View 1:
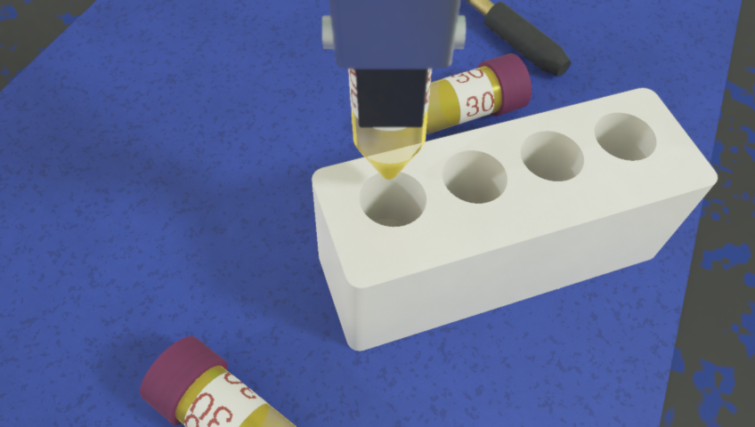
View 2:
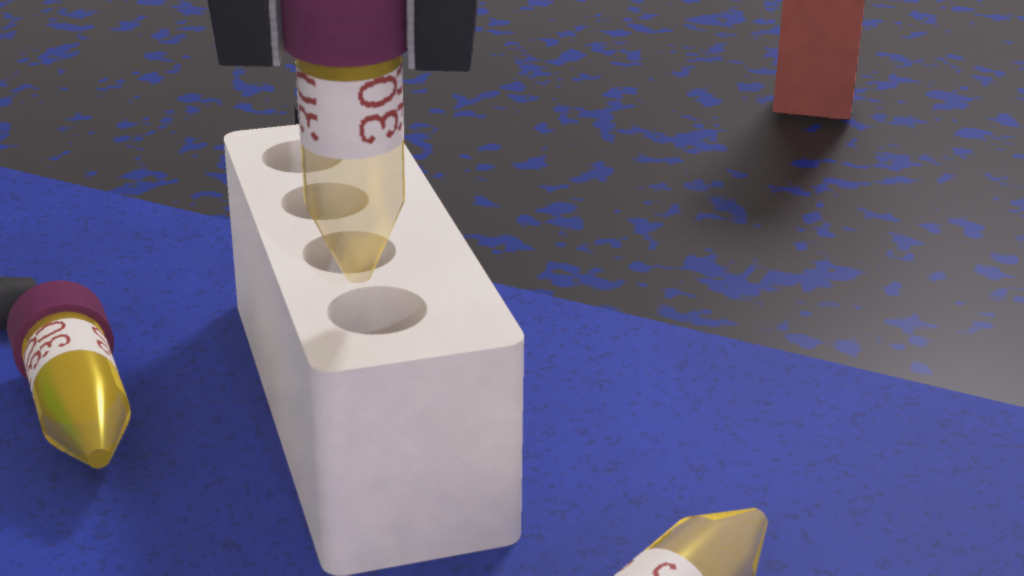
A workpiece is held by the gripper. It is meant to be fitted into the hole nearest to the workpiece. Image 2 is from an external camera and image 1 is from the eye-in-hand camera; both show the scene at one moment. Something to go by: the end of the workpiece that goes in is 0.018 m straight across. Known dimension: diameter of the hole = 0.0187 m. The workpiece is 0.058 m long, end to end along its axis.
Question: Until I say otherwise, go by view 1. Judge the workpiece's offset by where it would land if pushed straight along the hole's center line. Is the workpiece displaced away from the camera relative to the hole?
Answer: Yes

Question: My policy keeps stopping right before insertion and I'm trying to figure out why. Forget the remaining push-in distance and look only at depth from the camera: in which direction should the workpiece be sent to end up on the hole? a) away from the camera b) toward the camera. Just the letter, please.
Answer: b

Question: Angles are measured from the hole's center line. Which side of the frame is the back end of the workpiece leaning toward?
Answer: Left

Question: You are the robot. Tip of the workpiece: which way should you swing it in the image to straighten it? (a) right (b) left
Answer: b

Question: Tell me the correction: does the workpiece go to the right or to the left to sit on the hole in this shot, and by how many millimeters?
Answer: To the right, 2 millimeters

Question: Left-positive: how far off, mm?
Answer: 2 mm

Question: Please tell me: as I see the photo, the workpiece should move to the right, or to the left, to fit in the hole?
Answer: To the right
